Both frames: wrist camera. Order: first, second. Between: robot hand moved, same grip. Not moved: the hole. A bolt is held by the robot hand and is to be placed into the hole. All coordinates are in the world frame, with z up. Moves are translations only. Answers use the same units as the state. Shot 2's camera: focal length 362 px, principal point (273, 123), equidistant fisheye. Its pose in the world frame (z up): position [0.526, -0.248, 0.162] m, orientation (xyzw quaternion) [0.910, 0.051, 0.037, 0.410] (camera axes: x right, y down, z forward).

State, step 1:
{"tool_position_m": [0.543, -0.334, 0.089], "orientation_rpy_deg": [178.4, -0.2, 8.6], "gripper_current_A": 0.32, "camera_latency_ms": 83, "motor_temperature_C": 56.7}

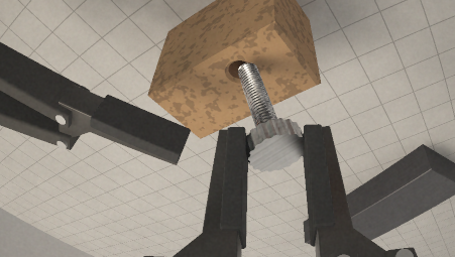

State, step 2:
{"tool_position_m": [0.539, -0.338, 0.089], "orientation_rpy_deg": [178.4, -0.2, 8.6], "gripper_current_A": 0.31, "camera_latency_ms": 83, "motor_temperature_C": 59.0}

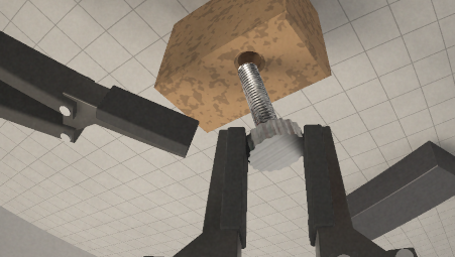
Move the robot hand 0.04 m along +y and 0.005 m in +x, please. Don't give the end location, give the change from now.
[0.005, 0.040, 0.000]
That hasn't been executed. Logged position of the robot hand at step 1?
[0.543, -0.334, 0.089]
